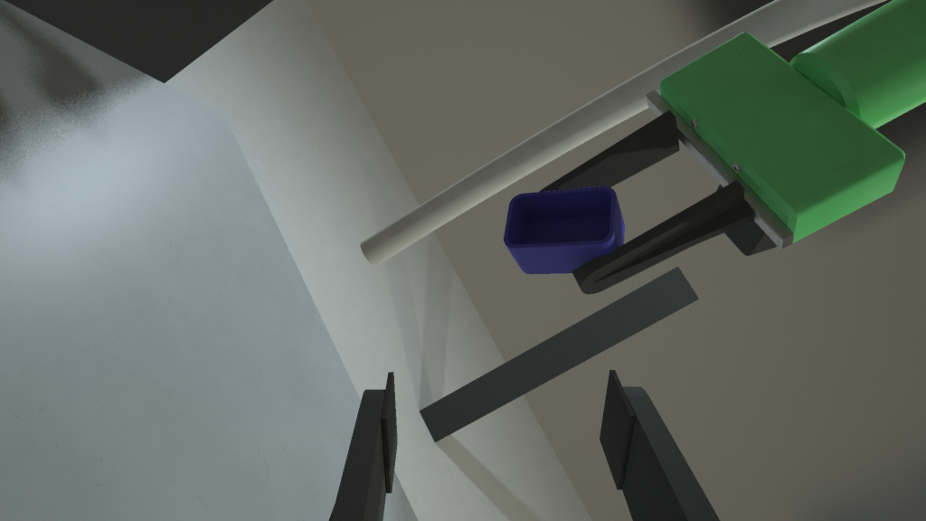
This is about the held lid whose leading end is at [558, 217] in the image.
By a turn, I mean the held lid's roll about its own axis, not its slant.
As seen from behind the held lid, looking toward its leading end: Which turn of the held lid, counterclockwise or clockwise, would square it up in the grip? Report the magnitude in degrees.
Clockwise, 31°
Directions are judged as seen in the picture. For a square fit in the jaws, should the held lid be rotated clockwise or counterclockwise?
Counterclockwise
